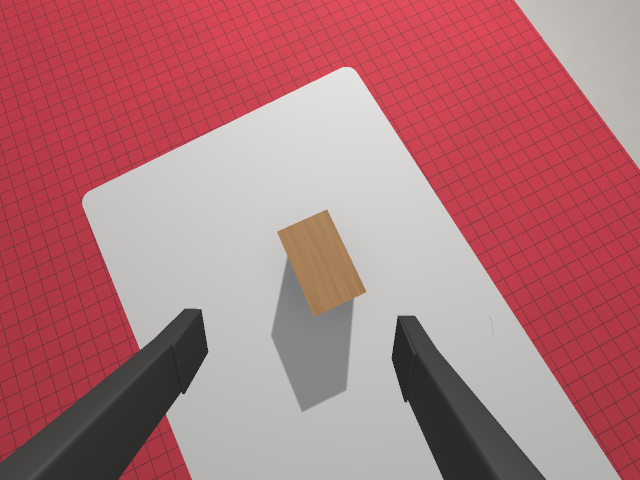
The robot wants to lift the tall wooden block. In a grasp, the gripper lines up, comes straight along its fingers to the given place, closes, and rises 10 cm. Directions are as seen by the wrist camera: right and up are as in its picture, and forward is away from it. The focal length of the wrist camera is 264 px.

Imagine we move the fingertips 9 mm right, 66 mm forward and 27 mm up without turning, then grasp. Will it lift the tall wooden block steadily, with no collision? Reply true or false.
true

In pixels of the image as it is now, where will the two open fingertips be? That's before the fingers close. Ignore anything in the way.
(259, 259) and (380, 262)

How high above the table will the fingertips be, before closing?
43 mm

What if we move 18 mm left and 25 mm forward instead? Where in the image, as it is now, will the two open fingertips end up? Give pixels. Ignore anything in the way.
(191, 315) and (347, 320)

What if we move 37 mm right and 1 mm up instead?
(289, 329) and (479, 335)
